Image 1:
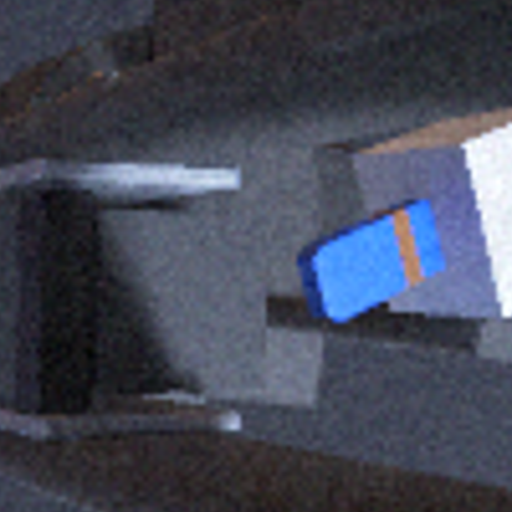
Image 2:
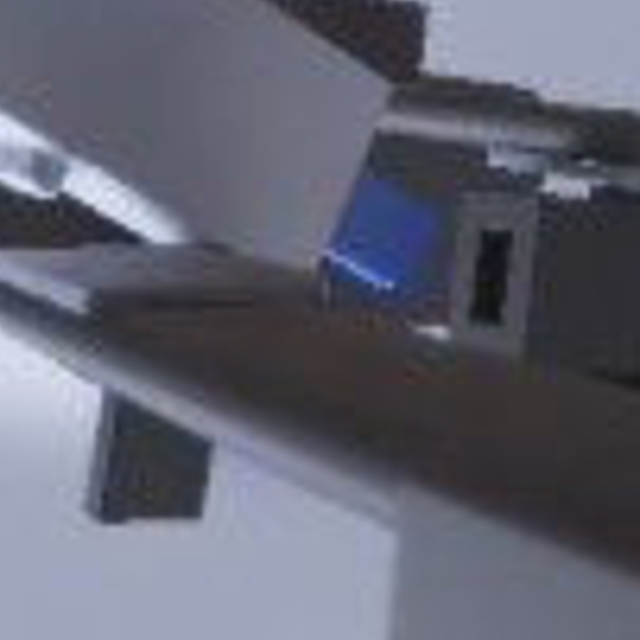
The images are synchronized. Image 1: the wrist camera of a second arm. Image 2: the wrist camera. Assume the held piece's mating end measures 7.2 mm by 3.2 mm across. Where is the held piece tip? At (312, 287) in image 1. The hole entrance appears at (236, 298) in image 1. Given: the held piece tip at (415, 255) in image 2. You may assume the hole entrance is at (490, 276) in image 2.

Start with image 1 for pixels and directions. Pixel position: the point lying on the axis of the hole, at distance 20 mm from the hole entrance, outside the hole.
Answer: (401, 298)
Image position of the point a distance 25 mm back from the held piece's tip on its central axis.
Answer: (482, 205)
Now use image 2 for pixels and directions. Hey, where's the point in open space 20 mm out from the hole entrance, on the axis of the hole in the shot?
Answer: (305, 263)
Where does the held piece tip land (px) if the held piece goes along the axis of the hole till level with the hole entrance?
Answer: (469, 259)
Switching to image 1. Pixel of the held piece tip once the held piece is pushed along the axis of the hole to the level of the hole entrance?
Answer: (255, 287)
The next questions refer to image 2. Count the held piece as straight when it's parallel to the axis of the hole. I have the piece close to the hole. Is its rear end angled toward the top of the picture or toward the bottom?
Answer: Top
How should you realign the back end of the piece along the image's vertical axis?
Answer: Tilt it down
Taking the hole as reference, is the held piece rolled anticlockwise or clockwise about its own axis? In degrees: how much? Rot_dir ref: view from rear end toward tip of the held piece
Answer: Hard to tell from this view: somewhere between 16° clockwise and 12° anticlockwise. A closer look or another angle would help.
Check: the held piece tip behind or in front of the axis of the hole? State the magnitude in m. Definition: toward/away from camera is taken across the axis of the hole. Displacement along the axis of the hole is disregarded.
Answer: behind, 0.003 m
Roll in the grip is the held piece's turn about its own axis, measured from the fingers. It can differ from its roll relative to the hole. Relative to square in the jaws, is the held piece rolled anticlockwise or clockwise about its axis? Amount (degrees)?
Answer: Can't tell exactly from this view: somewhere between 8° clockwise and 20° anticlockwise. A closer look or another angle would help.
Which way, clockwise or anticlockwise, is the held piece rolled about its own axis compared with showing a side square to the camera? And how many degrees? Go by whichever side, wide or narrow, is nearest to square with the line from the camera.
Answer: Hard to tell from this view: probably between 3° anticlockwise and 31° anticlockwise. A closer look or another angle would help.
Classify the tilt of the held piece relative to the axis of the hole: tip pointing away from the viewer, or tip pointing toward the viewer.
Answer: away
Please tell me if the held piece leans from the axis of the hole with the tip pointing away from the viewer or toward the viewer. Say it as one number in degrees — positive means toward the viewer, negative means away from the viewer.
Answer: -5
